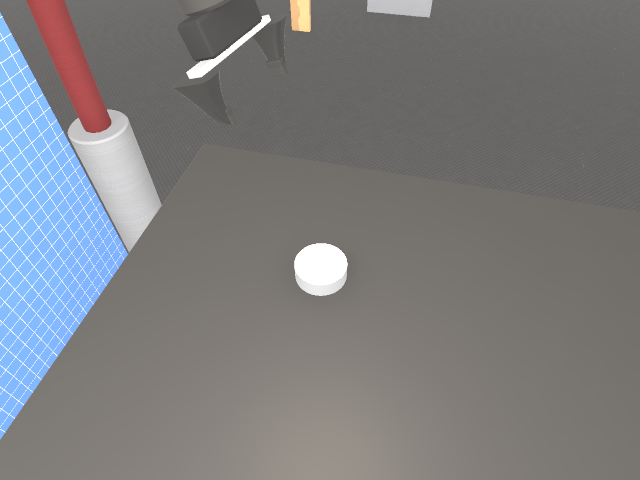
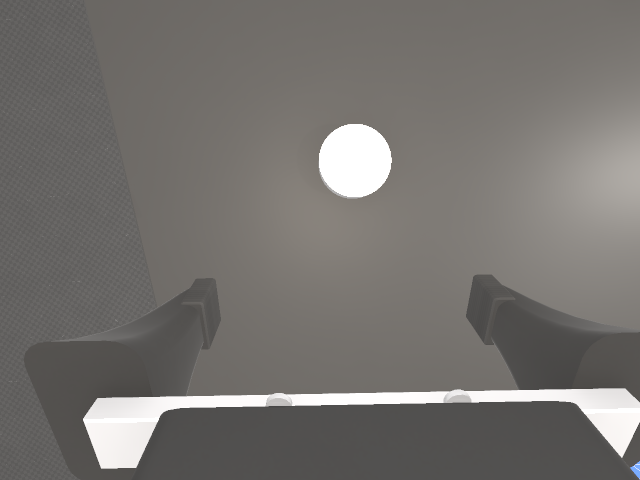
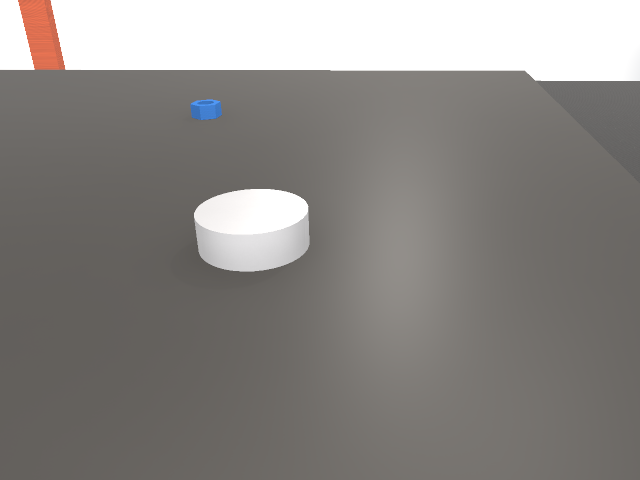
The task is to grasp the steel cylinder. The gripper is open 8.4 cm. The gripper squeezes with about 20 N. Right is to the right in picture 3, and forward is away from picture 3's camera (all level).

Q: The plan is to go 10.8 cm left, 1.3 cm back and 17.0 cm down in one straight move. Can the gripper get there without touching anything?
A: Yes.
